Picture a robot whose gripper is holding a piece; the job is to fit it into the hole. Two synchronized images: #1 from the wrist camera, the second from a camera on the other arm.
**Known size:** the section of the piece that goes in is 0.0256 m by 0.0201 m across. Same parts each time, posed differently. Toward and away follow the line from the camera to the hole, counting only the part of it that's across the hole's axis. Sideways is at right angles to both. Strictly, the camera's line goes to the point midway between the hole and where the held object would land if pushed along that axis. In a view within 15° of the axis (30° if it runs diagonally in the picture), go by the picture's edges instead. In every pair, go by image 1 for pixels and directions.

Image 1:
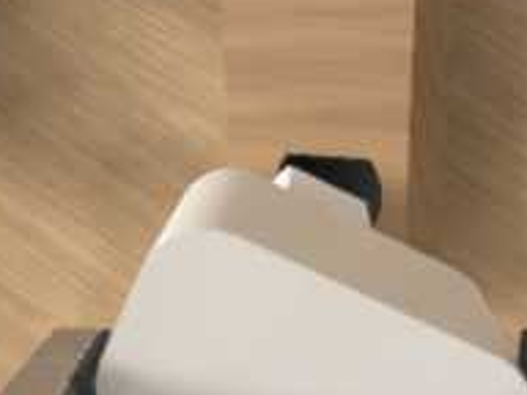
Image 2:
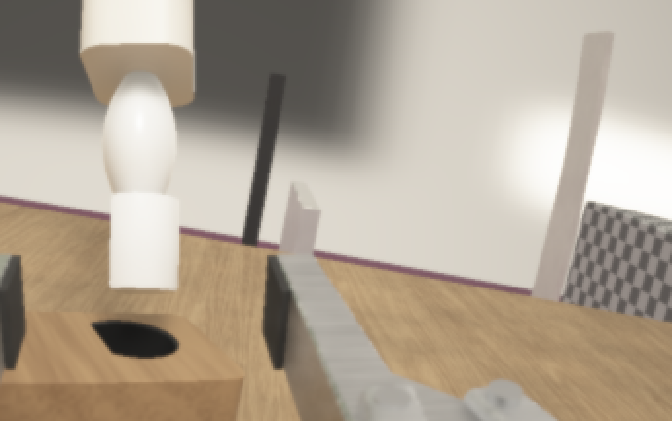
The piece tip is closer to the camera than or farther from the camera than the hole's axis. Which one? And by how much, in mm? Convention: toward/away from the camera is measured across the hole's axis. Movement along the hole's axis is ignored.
Closer, 1.9 mm
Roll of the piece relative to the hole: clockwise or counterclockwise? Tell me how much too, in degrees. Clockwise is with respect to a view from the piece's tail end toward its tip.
Clockwise, 26 degrees
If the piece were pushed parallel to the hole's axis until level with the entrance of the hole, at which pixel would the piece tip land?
(336, 197)
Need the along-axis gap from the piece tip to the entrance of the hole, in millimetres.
14.5 mm

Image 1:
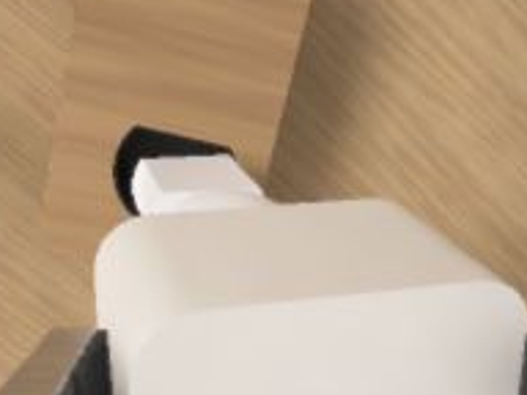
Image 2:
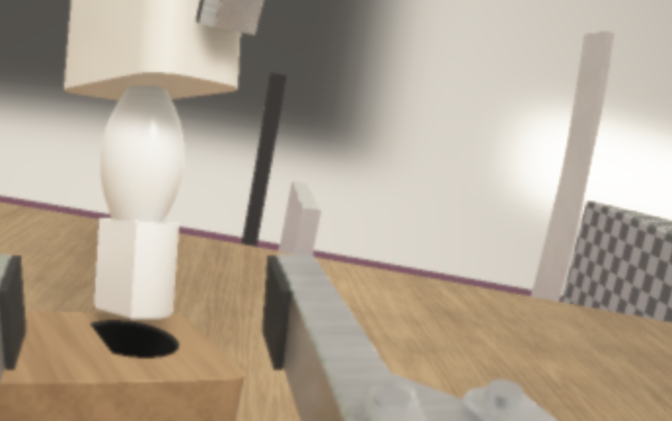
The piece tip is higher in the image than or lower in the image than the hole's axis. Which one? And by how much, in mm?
Lower, 0.7 mm
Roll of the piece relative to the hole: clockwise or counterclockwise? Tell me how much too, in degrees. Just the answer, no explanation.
Counterclockwise, 13 degrees
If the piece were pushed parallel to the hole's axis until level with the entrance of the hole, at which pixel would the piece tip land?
(185, 177)
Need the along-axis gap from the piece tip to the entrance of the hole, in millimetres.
7.7 mm

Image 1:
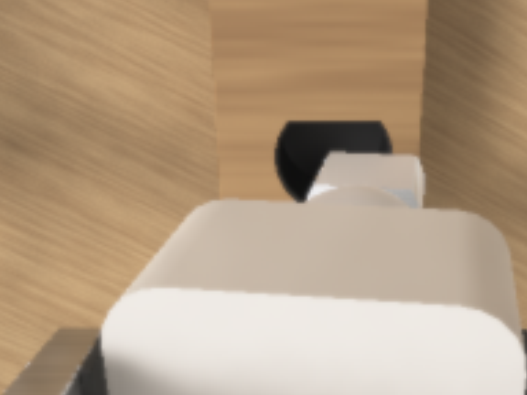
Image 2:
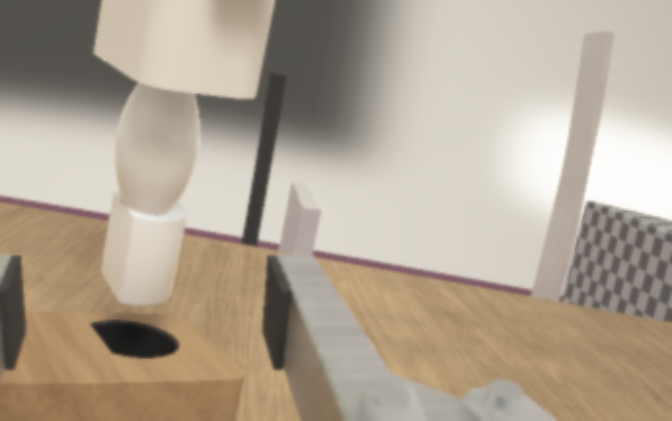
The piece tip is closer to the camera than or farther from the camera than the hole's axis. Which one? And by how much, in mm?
Farther, 2.9 mm
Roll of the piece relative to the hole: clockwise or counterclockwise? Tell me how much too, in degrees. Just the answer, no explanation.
0 degrees
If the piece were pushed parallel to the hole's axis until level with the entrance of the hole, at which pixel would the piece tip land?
(369, 164)
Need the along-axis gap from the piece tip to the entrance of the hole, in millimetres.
13.2 mm

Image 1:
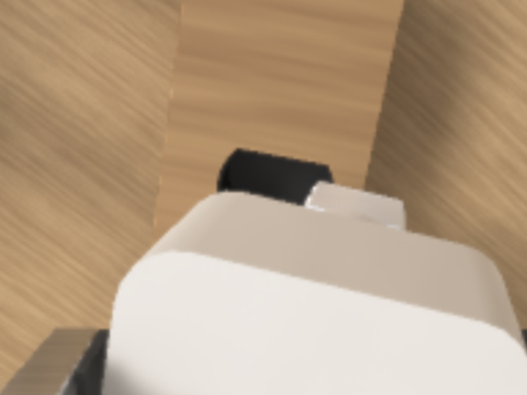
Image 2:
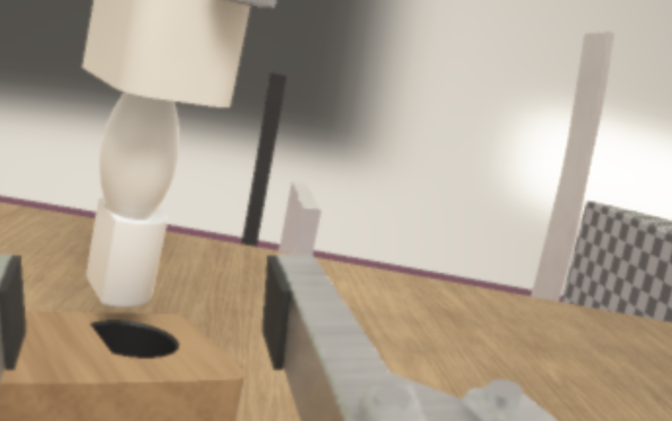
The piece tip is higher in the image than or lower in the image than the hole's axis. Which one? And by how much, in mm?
Lower, 4.0 mm
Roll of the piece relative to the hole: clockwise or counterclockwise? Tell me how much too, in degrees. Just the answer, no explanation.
Clockwise, 1 degree
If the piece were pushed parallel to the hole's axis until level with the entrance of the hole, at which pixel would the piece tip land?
(353, 209)
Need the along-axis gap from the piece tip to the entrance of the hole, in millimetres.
8.3 mm
